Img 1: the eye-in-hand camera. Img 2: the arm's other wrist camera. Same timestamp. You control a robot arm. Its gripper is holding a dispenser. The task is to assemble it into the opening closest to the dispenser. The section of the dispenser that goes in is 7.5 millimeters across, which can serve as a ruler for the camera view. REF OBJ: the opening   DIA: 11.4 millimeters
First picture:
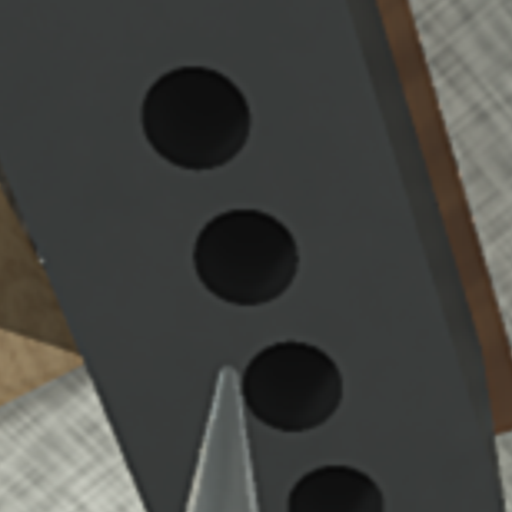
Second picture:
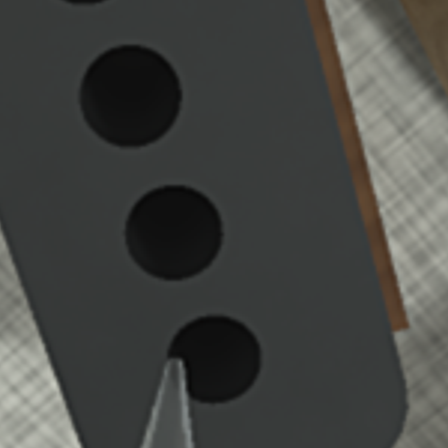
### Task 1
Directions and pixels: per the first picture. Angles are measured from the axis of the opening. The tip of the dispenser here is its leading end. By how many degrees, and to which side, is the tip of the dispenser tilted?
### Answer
2° to the left
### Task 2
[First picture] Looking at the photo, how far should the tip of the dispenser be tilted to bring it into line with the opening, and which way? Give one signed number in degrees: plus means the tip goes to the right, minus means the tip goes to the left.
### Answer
2°
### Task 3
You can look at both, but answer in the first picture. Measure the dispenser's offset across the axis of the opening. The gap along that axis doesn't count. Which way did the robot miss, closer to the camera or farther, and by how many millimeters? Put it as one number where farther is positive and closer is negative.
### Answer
-2.0 mm
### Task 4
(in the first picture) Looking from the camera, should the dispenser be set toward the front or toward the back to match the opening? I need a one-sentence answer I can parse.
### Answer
It should be set toward the back.
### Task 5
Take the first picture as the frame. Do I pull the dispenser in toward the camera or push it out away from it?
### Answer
Push it out away from the camera, 2.0 mm.
